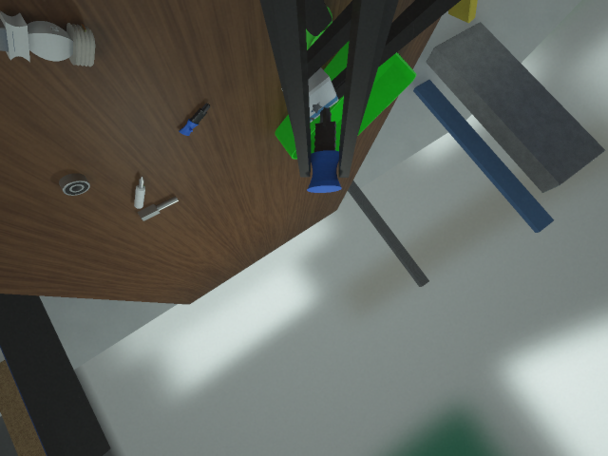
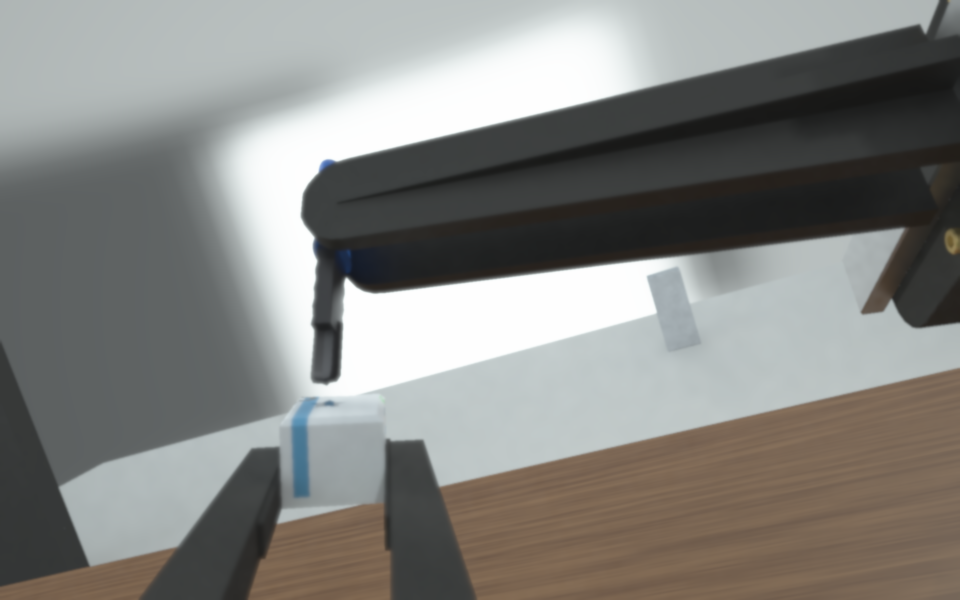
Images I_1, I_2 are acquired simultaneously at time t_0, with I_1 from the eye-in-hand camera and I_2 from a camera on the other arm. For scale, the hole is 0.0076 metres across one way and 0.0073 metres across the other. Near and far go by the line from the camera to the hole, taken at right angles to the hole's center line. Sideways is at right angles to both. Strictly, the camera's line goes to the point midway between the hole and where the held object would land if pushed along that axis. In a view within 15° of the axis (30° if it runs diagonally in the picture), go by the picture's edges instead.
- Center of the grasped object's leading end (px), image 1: (326, 109)
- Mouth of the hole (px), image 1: (316, 107)
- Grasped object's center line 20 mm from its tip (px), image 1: (325, 141)
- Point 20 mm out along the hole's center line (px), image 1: (335, 130)
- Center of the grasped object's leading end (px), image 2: (324, 381)
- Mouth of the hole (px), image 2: (328, 403)
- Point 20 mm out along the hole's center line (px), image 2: (324, 302)
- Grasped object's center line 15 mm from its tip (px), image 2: (328, 312)
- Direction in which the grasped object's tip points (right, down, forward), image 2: [0.05, 0.88, -0.48]
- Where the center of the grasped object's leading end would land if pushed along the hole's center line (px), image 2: (324, 407)
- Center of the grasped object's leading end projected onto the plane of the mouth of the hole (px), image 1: (321, 104)

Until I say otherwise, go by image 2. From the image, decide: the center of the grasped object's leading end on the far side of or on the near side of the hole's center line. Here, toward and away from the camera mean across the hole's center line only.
Near side

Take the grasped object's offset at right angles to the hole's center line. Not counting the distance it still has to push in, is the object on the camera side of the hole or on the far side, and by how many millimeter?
On the camera side, 3 mm.

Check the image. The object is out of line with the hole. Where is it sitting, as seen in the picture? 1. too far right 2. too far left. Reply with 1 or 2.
2

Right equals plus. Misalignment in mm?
-1 mm

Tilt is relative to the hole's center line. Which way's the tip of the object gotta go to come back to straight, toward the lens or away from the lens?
Away

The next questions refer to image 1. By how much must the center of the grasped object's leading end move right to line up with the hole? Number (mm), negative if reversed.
-3

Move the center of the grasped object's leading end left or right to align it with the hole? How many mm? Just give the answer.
3 mm left
